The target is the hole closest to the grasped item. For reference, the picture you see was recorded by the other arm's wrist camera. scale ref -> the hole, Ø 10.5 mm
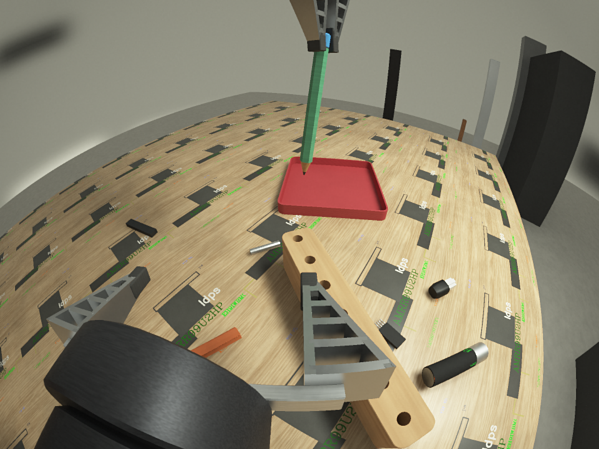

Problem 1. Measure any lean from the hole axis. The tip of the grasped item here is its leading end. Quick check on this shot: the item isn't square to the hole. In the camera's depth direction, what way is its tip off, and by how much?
Toward the camera, 5.9°
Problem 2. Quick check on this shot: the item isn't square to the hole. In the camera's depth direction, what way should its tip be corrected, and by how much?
Away from the camera, 5.9°
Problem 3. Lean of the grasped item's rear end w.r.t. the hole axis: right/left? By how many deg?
right, 6.3 deg
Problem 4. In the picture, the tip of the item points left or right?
left
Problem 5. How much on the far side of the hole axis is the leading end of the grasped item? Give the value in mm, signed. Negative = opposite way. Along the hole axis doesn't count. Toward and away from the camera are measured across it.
-6.4
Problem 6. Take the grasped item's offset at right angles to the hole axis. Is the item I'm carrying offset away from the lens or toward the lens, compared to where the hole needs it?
It's offset toward the lens.
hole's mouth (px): (297, 238)
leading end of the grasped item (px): (303, 174)
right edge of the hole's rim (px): (302, 238)
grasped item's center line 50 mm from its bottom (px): (312, 113)
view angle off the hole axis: 47.4 deg
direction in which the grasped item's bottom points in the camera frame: [-0.12, 0.83, 0.55]
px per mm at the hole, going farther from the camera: 0.7
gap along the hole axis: 75.4 mm
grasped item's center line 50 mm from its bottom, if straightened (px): (305, 114)
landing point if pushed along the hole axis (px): (302, 242)
